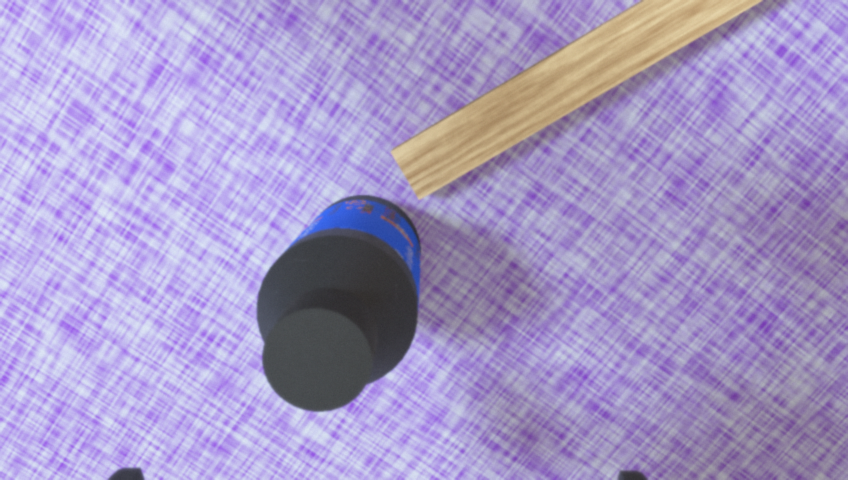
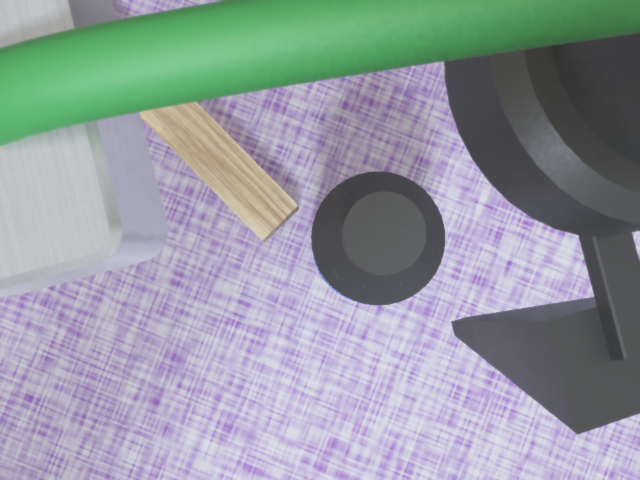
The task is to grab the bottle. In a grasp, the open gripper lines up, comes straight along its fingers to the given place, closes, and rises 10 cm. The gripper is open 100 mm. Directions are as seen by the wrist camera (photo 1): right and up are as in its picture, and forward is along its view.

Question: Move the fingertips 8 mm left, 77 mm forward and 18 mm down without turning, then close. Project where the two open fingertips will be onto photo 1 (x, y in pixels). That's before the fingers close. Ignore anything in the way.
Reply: (218, 445) and (522, 447)

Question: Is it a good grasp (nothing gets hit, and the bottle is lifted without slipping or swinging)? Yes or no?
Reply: No

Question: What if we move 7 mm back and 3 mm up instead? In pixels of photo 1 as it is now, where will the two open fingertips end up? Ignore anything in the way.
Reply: (128, 472) and (628, 475)

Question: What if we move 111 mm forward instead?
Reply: (269, 370) and (530, 371)
